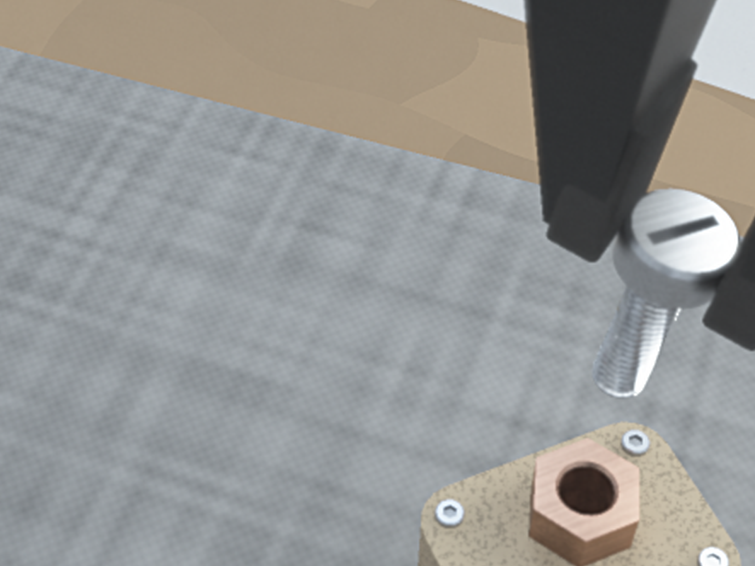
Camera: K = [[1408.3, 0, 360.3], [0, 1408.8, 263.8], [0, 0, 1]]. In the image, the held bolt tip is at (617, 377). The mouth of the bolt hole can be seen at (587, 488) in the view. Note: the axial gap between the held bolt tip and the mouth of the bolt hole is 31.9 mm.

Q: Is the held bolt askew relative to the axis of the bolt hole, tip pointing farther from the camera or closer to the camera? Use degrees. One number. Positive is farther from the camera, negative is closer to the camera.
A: 0
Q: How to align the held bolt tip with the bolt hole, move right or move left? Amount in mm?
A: Left, 0.4 mm
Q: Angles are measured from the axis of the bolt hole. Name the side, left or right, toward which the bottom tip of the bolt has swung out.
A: left
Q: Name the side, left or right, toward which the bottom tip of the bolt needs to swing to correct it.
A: right
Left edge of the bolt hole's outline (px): (559, 480)
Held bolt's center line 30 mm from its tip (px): (673, 252)
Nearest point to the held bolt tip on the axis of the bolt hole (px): (614, 375)
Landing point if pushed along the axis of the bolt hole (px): (589, 489)
